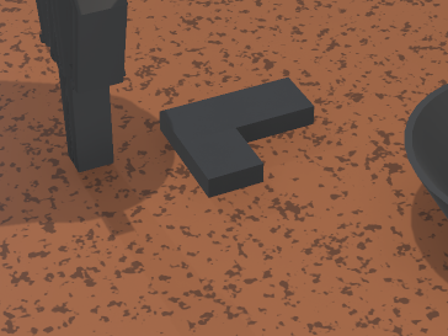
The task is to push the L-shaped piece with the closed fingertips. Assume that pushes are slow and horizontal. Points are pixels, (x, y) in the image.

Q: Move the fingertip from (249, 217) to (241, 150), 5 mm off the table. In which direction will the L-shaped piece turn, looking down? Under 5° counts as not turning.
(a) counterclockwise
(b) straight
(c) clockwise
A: b
